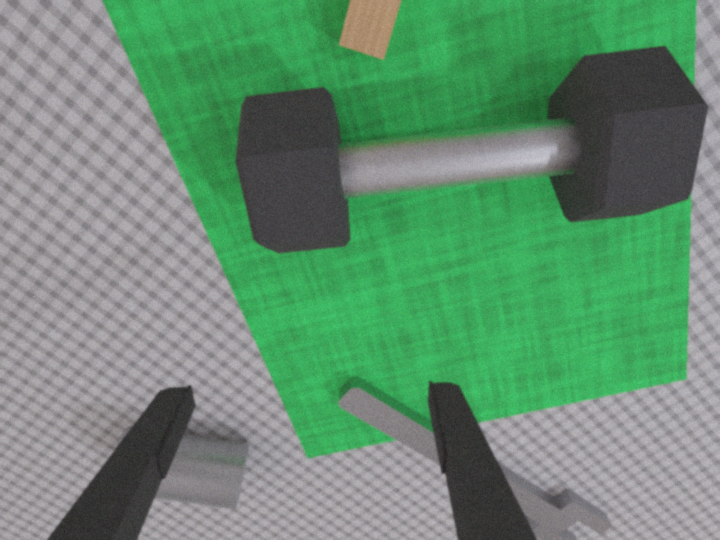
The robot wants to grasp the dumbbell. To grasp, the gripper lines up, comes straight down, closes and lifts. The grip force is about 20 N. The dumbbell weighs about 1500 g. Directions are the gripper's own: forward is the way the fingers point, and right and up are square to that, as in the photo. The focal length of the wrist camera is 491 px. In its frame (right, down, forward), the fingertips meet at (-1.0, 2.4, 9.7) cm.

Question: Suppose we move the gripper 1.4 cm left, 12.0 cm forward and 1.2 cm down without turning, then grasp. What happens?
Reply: It slips out of the fingers as they lift.

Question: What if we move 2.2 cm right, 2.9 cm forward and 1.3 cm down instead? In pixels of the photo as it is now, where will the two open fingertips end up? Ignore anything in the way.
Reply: (318, 358) and (493, 355)
